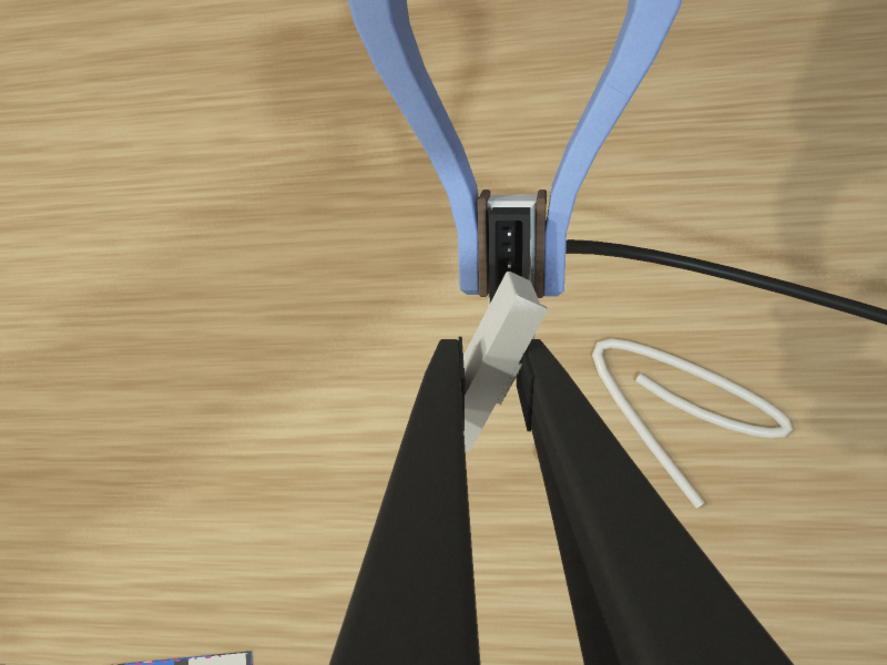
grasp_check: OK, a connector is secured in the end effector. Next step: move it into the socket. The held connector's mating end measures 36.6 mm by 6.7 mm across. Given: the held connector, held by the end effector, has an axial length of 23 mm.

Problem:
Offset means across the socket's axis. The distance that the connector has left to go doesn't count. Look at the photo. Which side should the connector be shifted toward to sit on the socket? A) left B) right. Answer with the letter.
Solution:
B
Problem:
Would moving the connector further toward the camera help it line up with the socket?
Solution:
Yes
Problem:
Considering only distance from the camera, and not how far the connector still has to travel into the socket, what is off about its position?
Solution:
It is too far from the camera
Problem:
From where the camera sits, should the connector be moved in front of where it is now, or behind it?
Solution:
in front
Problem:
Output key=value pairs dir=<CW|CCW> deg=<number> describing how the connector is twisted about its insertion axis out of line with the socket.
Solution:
dir=CW deg=27
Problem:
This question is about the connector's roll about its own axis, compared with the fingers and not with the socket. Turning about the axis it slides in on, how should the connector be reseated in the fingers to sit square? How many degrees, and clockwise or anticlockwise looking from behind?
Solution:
25 degrees anticlockwise
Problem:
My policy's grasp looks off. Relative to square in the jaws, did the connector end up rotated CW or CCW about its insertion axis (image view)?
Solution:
CW
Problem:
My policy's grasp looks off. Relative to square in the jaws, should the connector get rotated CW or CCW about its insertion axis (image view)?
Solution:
CCW
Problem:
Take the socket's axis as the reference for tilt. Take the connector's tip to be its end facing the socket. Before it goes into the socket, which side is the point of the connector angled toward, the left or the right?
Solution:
It's angled toward the left.
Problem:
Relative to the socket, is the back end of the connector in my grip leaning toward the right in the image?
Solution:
Yes
